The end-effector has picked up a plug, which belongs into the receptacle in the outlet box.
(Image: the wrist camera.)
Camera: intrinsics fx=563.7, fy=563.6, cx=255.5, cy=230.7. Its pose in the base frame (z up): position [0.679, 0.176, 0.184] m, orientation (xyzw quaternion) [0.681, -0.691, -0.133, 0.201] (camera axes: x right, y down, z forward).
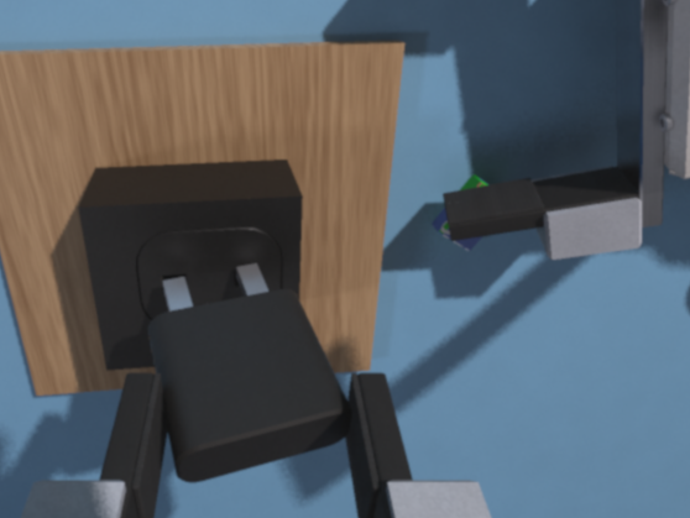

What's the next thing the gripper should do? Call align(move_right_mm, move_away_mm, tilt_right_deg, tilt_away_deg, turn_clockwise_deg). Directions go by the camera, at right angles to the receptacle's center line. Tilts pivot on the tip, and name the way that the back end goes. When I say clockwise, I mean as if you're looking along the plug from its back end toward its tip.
align(0.1, 3.8, -11, -14, 0)
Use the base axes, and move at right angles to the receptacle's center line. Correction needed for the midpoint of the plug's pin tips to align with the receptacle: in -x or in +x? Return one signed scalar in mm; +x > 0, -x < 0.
-3.8
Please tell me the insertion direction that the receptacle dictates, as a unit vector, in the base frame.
[0.00, 0.00, -1.00]
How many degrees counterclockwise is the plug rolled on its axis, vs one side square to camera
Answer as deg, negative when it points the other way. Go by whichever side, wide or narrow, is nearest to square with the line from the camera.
-12
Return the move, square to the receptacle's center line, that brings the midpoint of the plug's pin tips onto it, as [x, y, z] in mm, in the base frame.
[-3.8, -0.1, 0.0]
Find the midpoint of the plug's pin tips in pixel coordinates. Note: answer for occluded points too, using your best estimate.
[210, 275]
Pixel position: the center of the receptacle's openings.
[210, 280]
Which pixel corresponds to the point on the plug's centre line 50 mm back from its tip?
[260, 422]
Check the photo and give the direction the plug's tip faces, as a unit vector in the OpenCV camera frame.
[-0.29, -0.63, 0.72]
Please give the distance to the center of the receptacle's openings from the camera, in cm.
17.3 cm
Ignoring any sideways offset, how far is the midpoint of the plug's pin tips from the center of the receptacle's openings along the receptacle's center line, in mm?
3.2 mm
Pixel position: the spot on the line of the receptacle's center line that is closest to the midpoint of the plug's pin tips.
[211, 286]
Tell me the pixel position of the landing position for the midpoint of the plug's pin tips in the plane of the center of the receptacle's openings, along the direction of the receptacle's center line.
[210, 269]
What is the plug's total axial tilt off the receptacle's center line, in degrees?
18 deg
